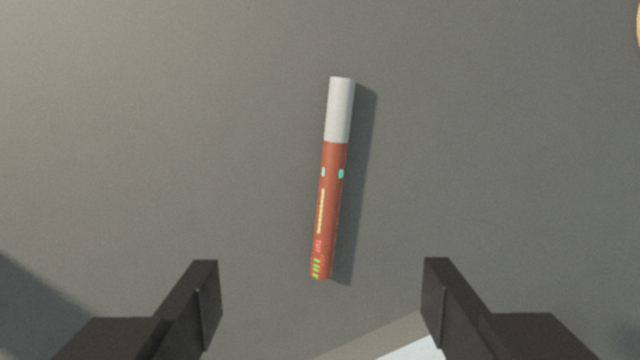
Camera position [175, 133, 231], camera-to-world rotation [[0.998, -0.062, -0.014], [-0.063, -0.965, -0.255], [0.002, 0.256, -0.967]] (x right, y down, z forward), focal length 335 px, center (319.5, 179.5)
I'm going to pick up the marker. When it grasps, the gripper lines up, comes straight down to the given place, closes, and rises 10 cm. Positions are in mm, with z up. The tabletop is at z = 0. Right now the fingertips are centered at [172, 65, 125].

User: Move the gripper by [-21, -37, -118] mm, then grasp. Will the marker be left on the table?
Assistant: No.
